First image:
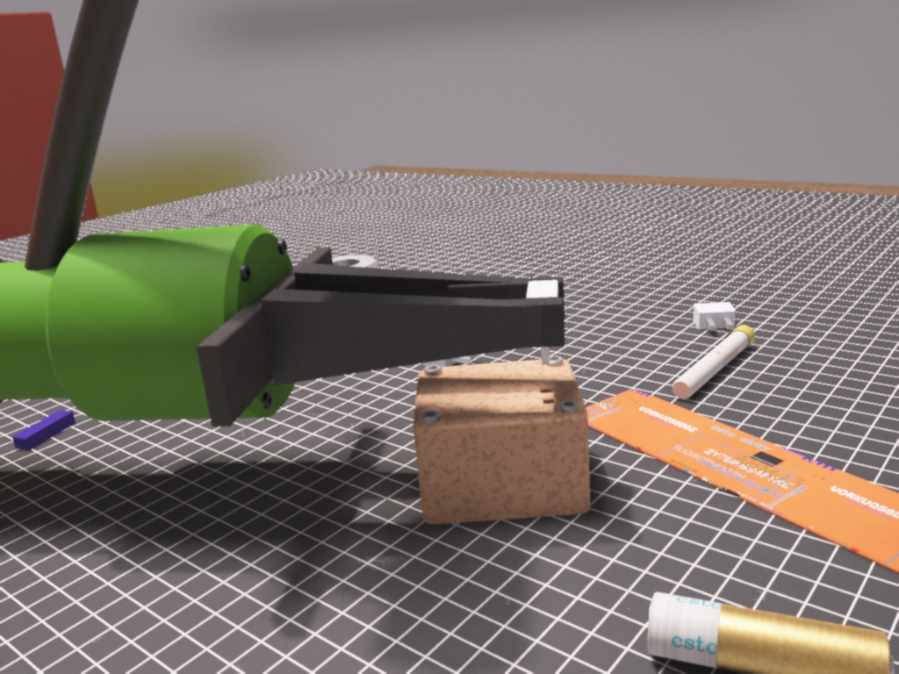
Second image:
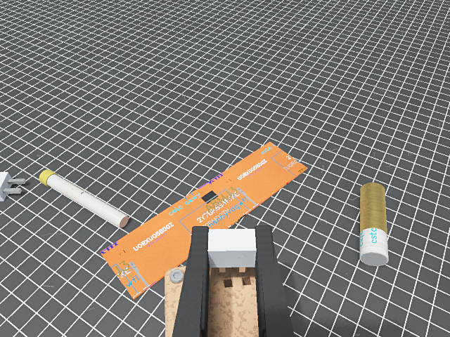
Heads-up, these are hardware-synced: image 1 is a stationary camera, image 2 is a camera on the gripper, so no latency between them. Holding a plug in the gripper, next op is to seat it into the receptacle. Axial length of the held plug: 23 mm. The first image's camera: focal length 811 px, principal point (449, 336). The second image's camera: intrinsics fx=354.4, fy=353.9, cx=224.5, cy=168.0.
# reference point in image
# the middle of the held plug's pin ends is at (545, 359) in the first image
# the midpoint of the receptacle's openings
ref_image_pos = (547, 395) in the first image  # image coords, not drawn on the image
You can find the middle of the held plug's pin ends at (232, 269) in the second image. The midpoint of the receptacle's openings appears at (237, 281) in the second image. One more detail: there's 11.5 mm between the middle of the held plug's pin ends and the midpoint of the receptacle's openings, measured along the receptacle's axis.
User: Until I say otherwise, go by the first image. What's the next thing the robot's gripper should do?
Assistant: Turn the plug 7.3 degrees counterclockwise, as seen from its rear end. Move the plug 2.4 mm to the near side. Then slide it straight in.
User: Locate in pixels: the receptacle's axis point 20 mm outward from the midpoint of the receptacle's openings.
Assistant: (545, 336)
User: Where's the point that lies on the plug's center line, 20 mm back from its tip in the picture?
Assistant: (543, 298)
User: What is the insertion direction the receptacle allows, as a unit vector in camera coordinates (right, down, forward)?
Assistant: [0.08, 0.94, 0.34]
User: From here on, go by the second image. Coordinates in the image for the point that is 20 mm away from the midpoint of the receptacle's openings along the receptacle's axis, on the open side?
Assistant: (238, 258)
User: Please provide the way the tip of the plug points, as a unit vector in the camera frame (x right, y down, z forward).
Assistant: [0.02, 0.68, 0.74]
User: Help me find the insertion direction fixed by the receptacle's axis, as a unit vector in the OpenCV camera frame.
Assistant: [0.00, 0.68, 0.73]
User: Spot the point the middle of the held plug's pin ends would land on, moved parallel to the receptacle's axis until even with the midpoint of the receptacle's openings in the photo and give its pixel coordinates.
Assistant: (231, 282)
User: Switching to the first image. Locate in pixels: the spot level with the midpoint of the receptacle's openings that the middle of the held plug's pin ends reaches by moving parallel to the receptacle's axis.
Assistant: (547, 392)
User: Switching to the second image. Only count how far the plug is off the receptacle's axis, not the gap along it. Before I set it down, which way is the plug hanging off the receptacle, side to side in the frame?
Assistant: Left
